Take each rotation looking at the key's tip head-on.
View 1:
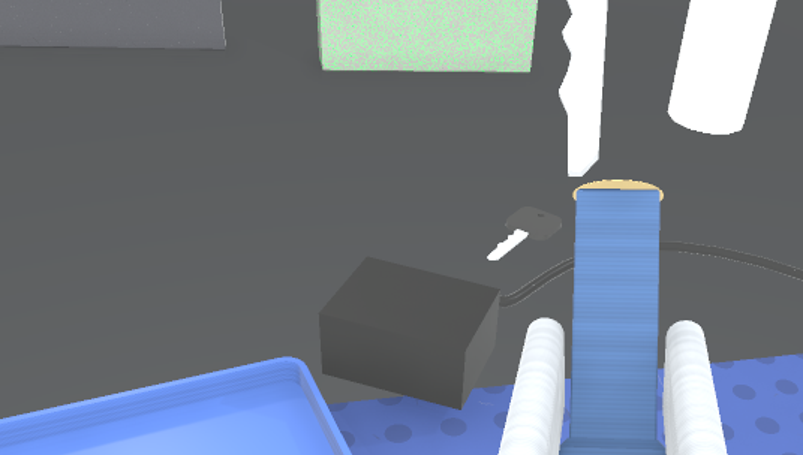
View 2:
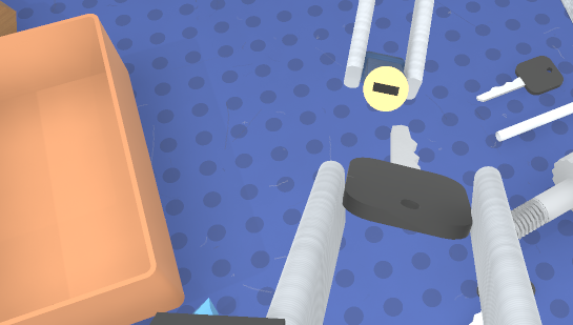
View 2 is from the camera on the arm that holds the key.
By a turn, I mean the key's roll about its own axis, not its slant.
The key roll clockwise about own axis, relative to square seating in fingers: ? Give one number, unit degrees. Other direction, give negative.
-13
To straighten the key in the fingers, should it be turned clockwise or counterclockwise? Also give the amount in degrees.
13° clockwise
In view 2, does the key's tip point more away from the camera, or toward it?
away
